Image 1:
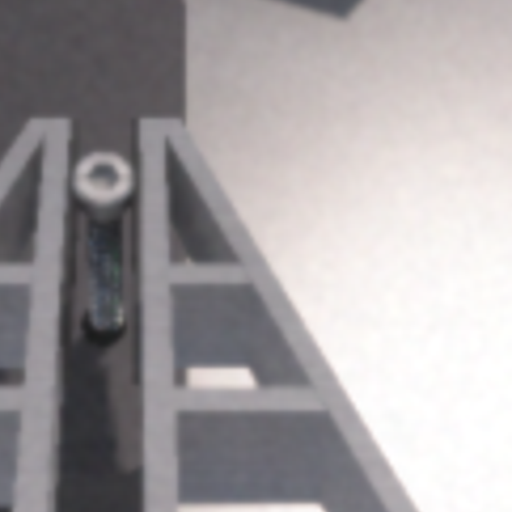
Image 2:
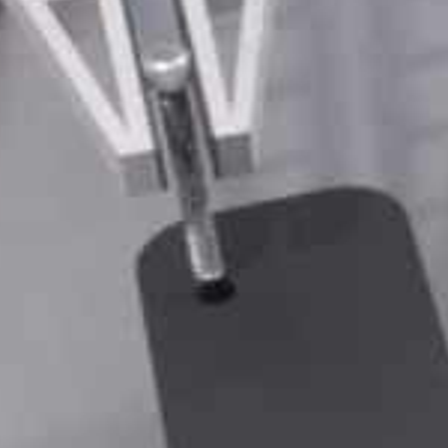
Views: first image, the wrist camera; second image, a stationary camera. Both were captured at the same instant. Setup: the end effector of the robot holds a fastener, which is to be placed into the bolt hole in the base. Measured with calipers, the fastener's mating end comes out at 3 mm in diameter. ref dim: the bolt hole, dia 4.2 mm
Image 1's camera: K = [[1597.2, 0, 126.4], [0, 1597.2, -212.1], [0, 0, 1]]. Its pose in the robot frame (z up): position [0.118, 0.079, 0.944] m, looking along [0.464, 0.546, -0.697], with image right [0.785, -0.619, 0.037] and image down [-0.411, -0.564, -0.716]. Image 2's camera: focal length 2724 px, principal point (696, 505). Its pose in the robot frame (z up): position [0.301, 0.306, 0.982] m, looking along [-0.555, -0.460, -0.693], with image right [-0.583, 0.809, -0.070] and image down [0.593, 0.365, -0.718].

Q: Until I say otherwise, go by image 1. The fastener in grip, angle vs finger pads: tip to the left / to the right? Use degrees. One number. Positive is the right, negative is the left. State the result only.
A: 0
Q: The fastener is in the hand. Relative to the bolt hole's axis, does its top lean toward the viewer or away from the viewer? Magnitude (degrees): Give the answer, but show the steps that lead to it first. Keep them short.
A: Tip at (106, 315)
20 mm back along its center line: (104, 209)
If it were straight, that would be at (113, 194)
The difference has a component of 15.4 px toward the viewer
At about 11.09 px/mm, that's 15.4 / 11.09 = 1.4 mm
Its top leans asin(1.4 / 20) = 4° that way, so its tip points away from the viewer
So: Toward, 4 degrees
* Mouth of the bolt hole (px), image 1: (103, 325)
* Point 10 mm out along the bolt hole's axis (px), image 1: (107, 268)
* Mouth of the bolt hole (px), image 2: (215, 292)
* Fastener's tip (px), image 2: (208, 272)
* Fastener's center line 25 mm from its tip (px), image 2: (164, 56)
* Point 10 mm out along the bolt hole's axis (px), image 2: (196, 214)
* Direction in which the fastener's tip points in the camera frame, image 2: [0.05, 0.77, 0.64]
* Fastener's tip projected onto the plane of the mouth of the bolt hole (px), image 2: (213, 290)
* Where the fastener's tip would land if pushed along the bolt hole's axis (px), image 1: (105, 328)
